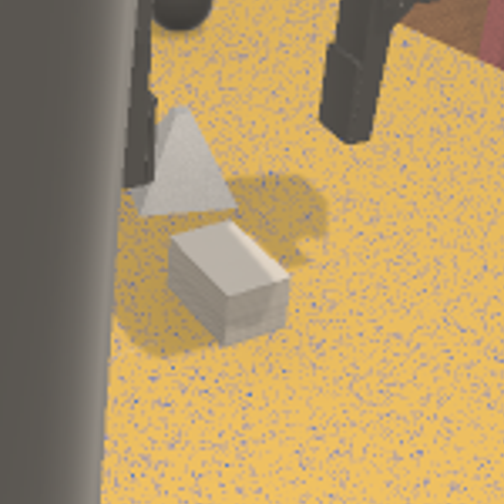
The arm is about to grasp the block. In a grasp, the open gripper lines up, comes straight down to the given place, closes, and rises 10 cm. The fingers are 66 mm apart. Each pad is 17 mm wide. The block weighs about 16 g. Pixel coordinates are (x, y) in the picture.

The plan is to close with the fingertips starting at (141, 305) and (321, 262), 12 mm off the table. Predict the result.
It's held firmly, and lifts cleanly.
